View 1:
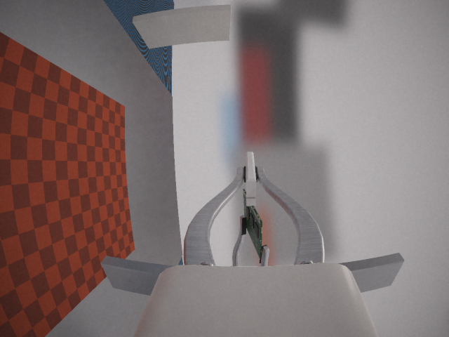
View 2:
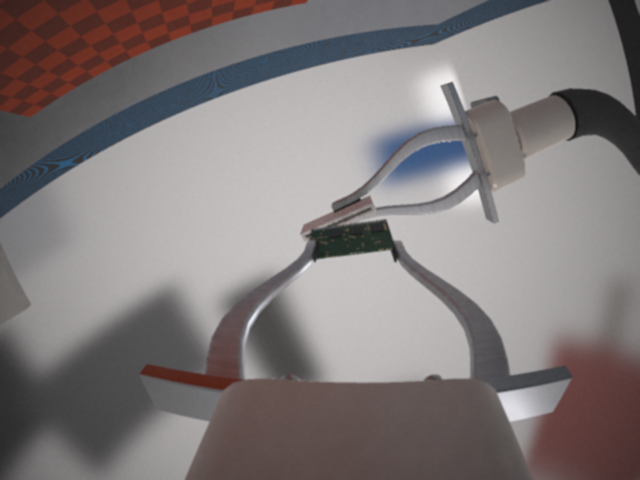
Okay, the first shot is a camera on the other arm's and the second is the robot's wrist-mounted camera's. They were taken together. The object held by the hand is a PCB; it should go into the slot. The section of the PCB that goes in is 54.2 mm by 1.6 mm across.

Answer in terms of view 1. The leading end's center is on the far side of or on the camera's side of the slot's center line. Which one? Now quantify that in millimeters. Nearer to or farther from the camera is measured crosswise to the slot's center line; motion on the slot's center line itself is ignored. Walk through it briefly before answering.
View 1: leading end at (251, 203), slot at (250, 187)
View 2: leading end at (348, 224), slot at (337, 222)
Let g be the gap along the axis, d the offset away from view 1's camera, and s the offset to the right in view 1
s ≈ 1.2 mm
In view 1 it looks 14.6 mm out along the axis: 0.87 g - 0.5 d = 14.6
In view 2 it looks 7.9 mm across the axis (right is positive): -0.87 d + 0.49 s = 7.9
Solving: g = 12.0 mm, d = -8.4 mm
Answer: Camera's side, 8.4 mm
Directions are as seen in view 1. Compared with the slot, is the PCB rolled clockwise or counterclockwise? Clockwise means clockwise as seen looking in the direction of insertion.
Clockwise
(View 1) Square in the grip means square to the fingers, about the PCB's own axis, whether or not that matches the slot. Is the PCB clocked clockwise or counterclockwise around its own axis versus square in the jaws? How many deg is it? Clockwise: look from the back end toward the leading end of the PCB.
Counterclockwise, 8°
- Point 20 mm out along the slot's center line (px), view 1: (250, 205)
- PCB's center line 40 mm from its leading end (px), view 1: (252, 235)
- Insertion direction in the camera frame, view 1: [-0.05, -0.91, -0.42]
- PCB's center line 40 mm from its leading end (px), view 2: (349, 249)
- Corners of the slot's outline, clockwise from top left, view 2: (304, 235), (370, 207), (371, 209), (306, 238)
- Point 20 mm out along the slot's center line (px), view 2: (337, 232)
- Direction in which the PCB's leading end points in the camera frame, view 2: [0.08, -0.41, 0.91]
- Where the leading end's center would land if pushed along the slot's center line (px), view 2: (348, 219)
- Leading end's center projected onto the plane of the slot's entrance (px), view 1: (251, 192)
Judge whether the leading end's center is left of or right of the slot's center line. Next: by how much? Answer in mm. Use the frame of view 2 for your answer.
Right, 8.1 mm
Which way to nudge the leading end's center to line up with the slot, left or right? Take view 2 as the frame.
Left
